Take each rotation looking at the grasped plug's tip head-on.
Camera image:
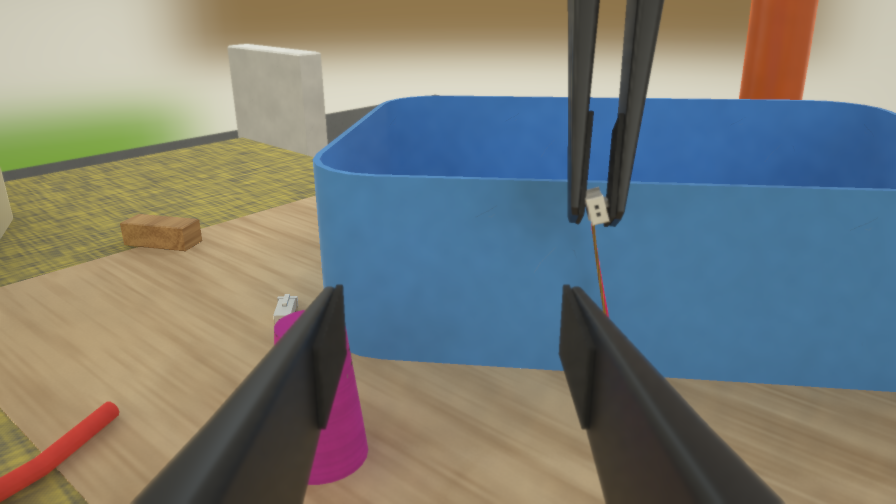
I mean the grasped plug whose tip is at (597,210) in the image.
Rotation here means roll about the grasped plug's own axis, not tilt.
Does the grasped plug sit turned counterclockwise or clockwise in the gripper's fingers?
Counterclockwise

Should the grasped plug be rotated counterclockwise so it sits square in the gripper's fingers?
No
